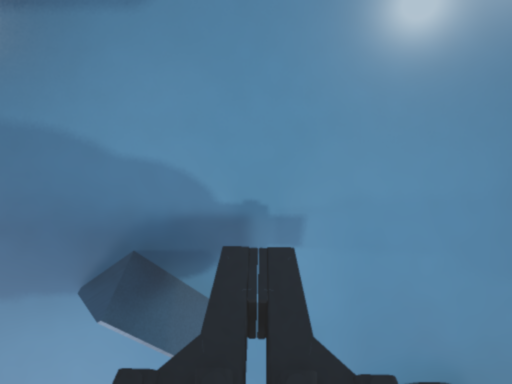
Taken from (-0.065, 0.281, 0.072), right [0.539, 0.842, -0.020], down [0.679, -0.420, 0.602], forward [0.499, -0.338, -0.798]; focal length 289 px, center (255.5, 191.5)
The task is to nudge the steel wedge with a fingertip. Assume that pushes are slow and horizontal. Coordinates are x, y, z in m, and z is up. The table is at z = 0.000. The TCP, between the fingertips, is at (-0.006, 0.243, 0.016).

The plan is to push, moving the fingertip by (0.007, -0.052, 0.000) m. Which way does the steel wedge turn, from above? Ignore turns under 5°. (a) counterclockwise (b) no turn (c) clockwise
b

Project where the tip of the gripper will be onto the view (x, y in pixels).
(149, 324)

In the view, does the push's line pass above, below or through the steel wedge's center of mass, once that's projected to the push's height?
Through it

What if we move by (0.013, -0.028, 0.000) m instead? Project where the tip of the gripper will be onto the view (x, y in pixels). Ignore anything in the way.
(212, 313)

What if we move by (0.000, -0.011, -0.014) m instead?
(231, 246)

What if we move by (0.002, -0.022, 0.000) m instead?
(205, 293)
